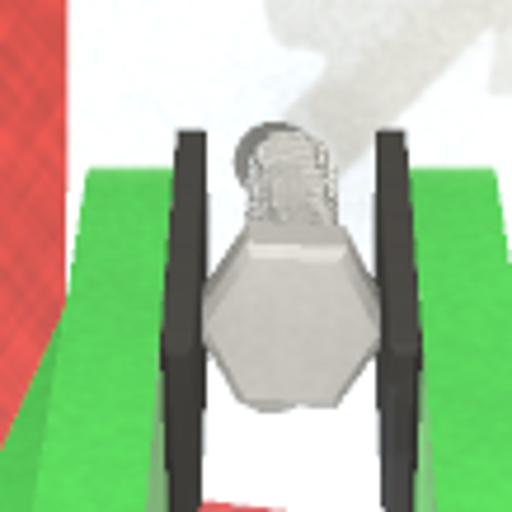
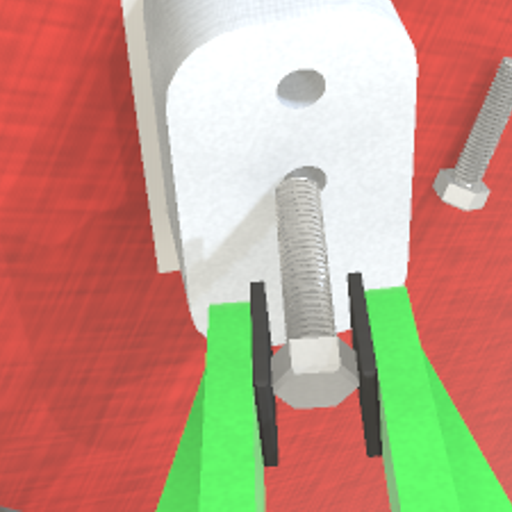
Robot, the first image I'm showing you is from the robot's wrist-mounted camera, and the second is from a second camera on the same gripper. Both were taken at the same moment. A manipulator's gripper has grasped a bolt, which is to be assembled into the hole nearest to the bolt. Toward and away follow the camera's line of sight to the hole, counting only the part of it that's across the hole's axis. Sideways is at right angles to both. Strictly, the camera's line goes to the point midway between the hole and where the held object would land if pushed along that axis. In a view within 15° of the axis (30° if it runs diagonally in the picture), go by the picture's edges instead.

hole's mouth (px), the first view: (278, 164)
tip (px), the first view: (291, 171)
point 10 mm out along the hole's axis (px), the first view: (250, 222)
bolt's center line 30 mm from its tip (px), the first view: (291, 330)
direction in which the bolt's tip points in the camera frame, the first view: [0.00, -0.27, 0.96]
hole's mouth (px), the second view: (303, 183)
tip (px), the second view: (297, 190)
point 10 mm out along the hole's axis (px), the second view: (323, 237)
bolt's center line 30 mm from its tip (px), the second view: (316, 390)
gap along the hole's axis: 1.0 mm
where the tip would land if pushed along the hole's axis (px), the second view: (295, 185)
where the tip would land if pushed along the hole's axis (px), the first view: (294, 166)
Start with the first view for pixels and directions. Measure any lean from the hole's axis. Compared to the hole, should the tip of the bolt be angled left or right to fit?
Right.
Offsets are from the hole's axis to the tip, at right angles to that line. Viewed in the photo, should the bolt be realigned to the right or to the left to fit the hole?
Left
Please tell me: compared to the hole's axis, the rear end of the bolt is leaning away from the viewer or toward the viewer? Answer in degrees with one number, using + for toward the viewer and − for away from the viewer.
9
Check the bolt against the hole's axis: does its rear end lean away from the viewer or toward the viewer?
toward
